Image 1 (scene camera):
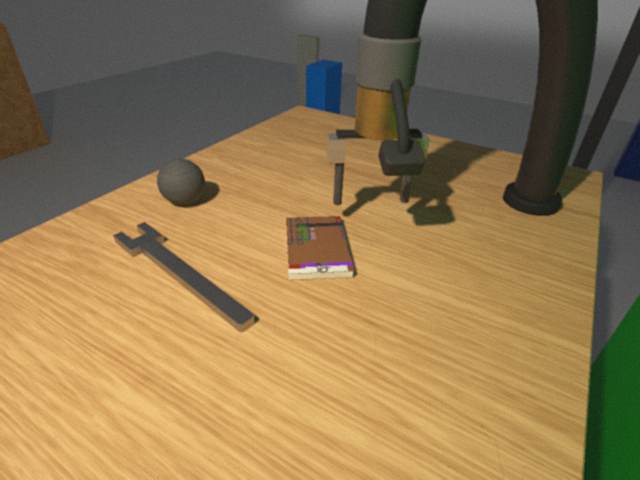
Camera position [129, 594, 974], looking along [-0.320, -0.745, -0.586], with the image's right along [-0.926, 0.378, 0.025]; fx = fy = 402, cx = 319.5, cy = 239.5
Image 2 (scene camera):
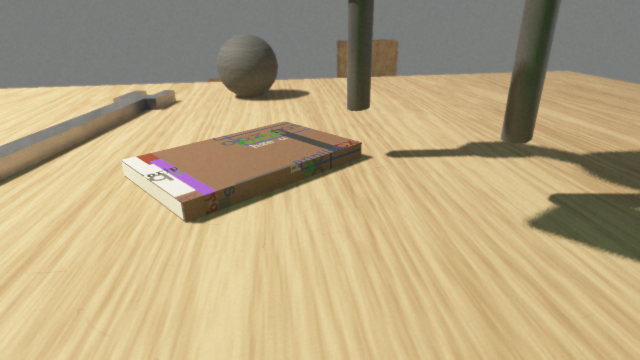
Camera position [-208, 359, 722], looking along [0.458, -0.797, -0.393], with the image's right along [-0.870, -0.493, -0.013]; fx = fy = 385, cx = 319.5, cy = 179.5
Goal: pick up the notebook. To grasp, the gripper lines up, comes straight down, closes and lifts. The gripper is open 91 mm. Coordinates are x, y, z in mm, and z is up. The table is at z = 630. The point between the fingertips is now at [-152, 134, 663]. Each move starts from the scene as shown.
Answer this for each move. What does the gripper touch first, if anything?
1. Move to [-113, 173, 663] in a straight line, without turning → Nothing
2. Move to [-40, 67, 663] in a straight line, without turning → Nothing
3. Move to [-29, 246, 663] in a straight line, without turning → Nothing
